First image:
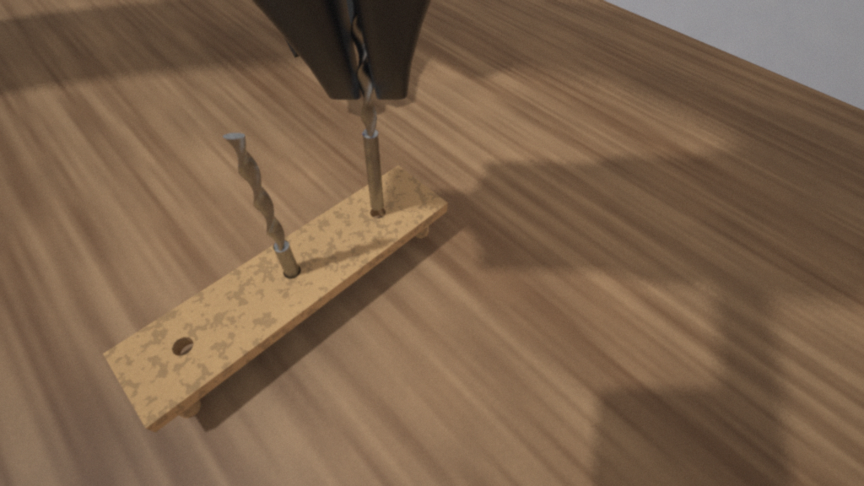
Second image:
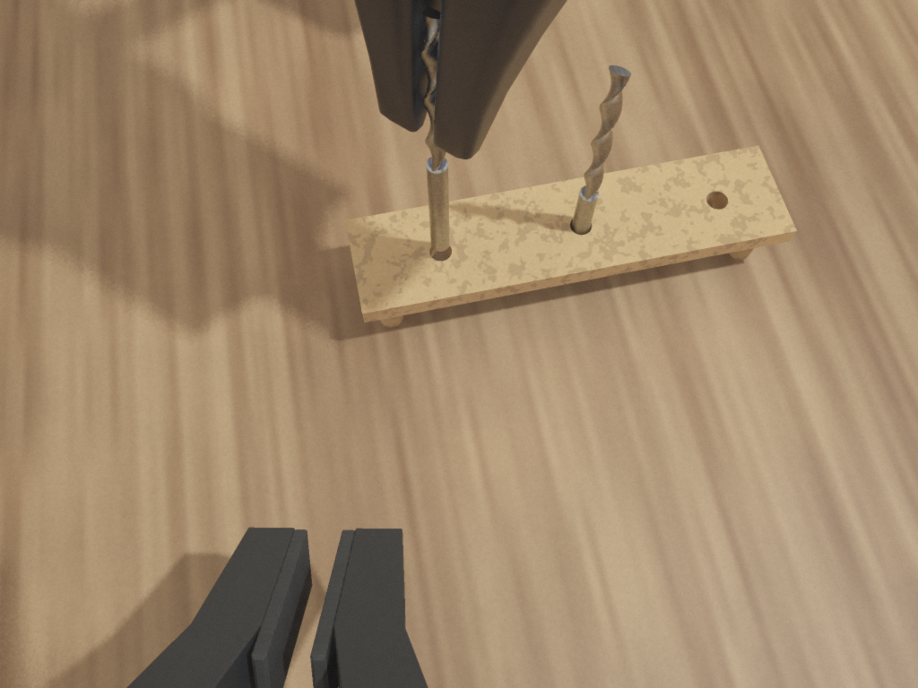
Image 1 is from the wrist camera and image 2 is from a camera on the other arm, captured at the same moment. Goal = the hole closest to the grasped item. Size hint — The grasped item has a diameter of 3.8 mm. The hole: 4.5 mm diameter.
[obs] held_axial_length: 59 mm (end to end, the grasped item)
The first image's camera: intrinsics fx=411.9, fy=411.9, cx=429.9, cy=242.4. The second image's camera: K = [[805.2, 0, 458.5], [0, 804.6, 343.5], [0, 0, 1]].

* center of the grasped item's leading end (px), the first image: (377, 206)
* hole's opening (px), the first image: (377, 212)
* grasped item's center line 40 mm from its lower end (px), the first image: (365, 79)
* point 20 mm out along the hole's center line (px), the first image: (373, 161)
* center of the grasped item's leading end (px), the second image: (440, 244)
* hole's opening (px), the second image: (440, 251)
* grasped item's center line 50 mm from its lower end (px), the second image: (432, 62)
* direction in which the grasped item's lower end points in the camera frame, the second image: [0.00, 0.40, 0.91]
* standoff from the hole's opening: 2.8 mm
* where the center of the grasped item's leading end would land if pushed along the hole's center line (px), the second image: (440, 251)
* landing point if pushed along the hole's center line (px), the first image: (377, 212)
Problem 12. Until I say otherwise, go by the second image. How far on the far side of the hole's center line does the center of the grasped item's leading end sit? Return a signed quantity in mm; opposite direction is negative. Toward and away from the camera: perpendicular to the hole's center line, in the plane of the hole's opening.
0.0
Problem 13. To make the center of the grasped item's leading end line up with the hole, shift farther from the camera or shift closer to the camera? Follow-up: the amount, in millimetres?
0.0 mm
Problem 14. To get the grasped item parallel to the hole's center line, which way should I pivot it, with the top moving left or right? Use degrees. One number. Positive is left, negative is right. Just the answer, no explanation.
0
